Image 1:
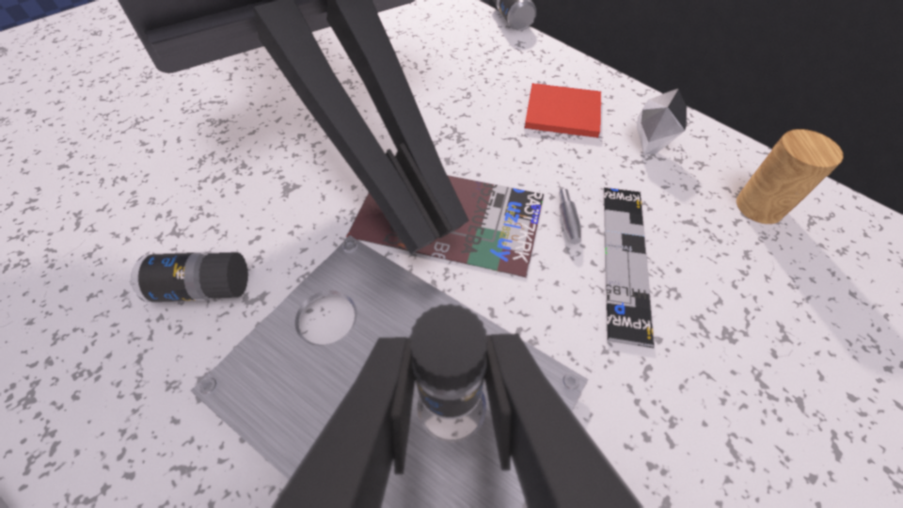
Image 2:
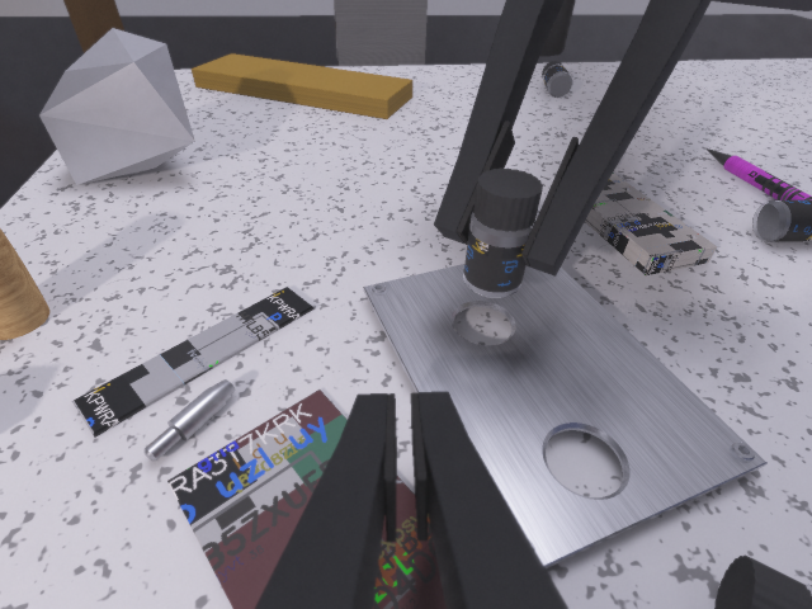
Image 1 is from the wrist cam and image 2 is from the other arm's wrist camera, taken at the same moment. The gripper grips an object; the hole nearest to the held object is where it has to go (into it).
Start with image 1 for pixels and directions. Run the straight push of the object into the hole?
Yes. It's lined up and straight, so push it straight in.
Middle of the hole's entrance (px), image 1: [451, 405]
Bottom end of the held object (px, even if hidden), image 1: [450, 388]
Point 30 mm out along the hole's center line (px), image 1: [451, 379]
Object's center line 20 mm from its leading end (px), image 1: [449, 367]
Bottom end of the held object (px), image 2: [491, 282]
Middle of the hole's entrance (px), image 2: [483, 322]
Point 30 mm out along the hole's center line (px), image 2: [493, 263]
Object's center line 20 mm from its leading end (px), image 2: [499, 239]
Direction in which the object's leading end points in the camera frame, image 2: [-0.03, 0.75, 0.67]
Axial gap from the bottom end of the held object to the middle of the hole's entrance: 21.1 mm
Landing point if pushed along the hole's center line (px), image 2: [484, 322]
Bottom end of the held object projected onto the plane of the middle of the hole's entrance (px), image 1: [450, 405]
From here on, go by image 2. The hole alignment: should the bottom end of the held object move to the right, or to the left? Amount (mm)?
0.4 mm left
